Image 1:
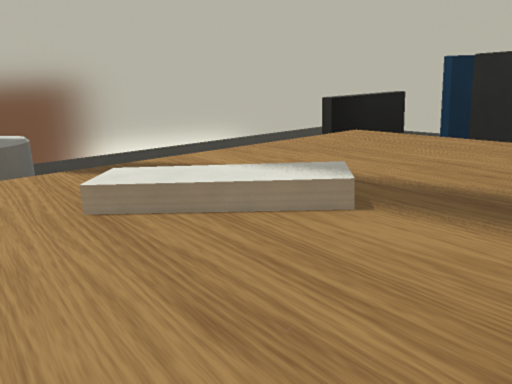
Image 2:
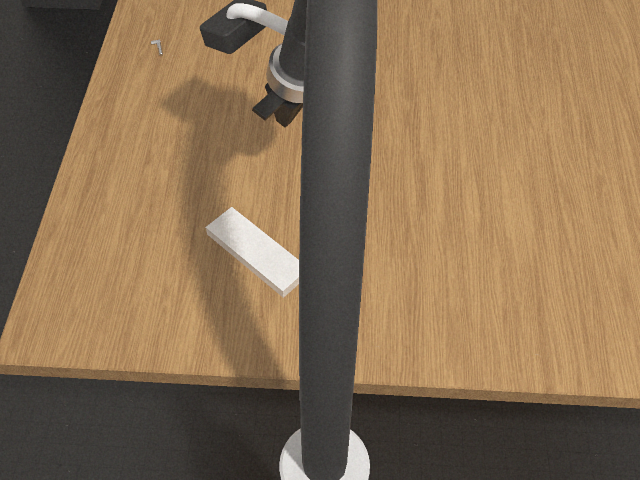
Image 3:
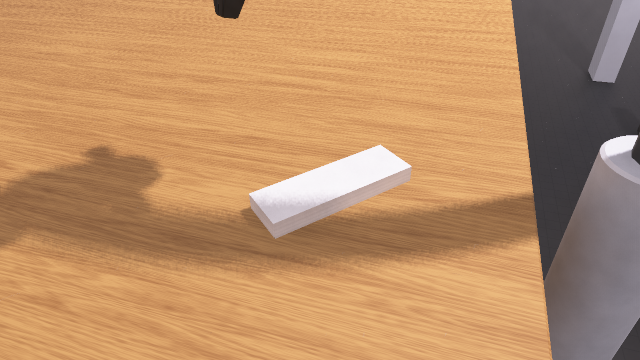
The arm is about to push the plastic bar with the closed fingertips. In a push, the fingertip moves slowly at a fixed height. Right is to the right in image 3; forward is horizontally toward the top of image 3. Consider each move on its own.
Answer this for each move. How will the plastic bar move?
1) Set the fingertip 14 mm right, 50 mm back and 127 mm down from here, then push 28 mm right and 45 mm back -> It slides, and turns counterclockwise by about 30° (seen from above).
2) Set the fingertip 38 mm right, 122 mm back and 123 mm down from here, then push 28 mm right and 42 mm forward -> It slides, and turns clockwise by about 15° (seen from above).
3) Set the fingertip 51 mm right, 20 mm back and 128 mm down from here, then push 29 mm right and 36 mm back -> It slides along with almost no turn.
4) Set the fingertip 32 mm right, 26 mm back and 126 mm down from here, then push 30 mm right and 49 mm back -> It slides, and turns counterclockwise by about 25° (seen from above).
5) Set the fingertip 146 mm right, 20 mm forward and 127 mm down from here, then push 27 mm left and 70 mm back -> It slides, and turns clockwise by about 15° (seen from above).
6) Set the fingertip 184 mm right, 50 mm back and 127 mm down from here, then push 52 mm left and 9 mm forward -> It slides, and turns counterclockwise by about 10° (seen from above).
